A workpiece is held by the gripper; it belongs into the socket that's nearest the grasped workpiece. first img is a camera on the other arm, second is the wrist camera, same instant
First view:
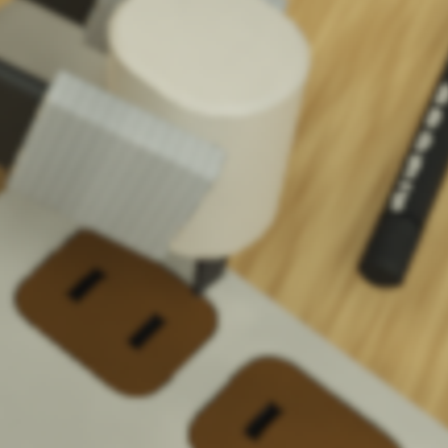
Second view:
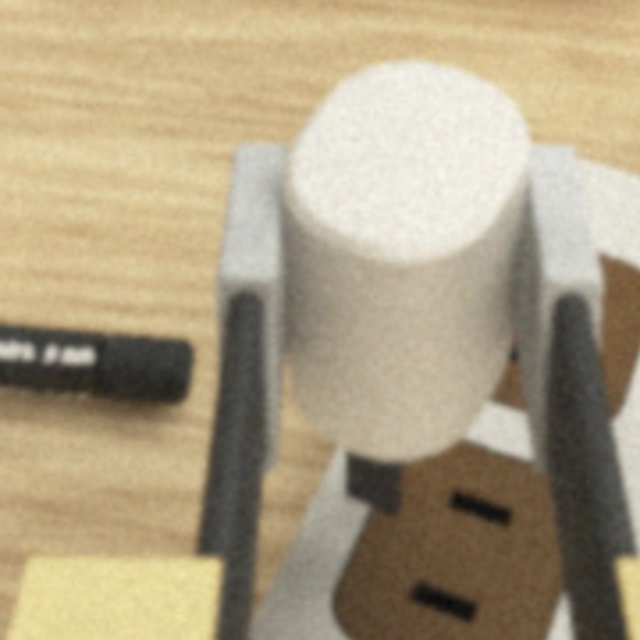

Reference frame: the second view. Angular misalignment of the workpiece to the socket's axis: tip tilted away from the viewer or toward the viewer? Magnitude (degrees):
Away, 3°

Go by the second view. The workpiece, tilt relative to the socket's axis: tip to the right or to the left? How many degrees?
Right, 1°

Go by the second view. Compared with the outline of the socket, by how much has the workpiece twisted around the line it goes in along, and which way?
Clockwise, 5°.

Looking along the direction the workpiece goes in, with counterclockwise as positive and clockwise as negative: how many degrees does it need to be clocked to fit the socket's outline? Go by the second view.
5°

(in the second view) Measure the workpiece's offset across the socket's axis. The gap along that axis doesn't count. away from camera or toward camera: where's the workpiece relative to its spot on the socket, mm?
away from camera, 6 mm

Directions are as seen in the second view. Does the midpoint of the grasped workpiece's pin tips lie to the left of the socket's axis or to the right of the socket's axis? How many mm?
Left, 8 mm

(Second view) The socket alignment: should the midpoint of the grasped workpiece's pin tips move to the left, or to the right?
Right

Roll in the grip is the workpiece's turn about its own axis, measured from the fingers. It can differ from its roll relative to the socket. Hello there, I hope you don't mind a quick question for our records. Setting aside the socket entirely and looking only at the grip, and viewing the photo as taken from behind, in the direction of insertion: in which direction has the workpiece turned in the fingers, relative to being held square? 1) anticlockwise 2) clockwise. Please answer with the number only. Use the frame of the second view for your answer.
2

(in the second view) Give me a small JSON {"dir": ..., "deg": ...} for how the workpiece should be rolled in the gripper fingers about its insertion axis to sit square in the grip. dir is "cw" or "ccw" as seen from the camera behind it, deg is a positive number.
{"dir": "ccw", "deg": 26}
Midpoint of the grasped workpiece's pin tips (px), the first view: (178, 261)
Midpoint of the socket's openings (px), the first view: (116, 308)
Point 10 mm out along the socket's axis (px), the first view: (121, 274)
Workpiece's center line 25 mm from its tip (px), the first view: (192, 161)
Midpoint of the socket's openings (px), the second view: (462, 554)
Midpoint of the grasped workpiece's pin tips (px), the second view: (397, 458)
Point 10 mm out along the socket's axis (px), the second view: (468, 498)
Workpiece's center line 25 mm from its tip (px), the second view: (401, 316)
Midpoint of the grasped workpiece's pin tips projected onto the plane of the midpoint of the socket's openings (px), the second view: (395, 497)
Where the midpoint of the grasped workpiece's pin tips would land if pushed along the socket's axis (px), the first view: (173, 285)
